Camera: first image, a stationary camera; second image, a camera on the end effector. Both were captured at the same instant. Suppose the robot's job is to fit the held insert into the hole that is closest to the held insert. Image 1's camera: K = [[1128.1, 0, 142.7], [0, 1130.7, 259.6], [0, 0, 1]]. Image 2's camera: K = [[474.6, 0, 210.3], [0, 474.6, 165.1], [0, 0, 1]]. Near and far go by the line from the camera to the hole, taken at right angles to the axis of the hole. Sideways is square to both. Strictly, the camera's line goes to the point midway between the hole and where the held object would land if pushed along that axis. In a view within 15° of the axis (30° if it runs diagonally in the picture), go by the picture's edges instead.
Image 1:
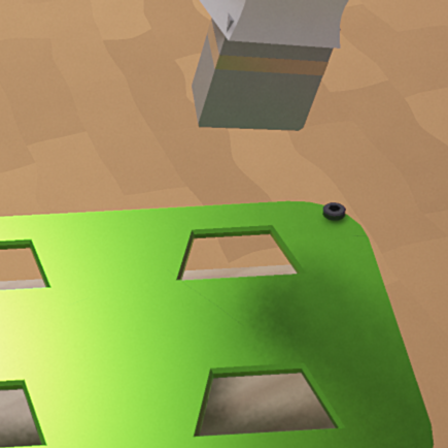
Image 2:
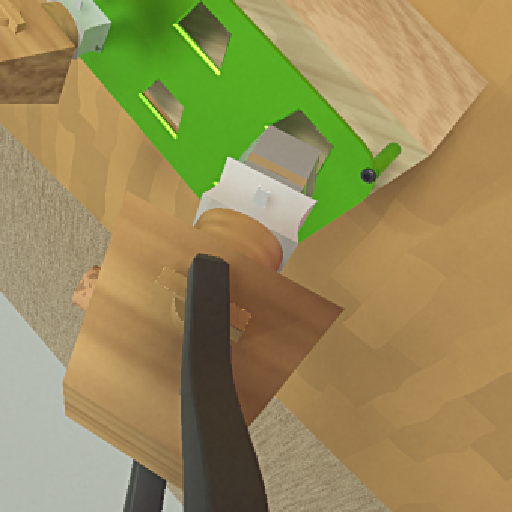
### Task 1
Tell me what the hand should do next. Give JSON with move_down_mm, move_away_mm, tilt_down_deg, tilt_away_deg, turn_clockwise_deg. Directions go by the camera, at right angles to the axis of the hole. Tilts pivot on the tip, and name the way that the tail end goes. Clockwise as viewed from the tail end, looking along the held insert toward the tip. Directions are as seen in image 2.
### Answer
{"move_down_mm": -0.2, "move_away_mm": 13.3, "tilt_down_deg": -16, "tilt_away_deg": 2, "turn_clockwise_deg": 15}
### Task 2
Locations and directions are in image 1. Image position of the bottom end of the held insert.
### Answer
[237, 110]
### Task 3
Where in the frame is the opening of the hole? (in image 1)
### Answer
[236, 251]
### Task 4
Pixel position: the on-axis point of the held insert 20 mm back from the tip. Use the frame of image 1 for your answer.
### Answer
[267, 18]
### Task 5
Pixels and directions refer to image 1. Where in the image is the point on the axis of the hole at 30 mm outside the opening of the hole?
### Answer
[238, 123]
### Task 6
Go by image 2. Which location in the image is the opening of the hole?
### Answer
[302, 141]
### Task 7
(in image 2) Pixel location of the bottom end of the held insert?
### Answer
[286, 154]
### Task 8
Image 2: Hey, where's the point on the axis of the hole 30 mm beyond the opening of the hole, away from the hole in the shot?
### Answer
[249, 182]
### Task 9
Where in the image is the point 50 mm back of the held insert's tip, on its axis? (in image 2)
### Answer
[207, 298]
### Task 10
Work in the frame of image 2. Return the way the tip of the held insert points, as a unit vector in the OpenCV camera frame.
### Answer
[0.43, -0.61, 0.66]
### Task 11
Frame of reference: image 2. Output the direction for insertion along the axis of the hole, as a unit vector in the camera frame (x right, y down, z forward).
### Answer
[0.63, -0.43, 0.64]
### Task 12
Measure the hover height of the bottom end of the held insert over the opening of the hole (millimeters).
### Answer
25 mm
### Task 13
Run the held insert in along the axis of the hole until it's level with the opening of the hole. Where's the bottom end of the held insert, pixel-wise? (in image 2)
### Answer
[329, 121]
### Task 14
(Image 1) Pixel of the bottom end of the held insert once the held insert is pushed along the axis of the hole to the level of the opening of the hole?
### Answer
[235, 212]
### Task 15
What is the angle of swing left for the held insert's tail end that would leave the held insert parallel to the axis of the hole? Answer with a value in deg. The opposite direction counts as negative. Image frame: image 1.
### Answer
15.5
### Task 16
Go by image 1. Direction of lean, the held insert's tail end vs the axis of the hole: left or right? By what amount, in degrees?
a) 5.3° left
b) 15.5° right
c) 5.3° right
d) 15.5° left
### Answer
b
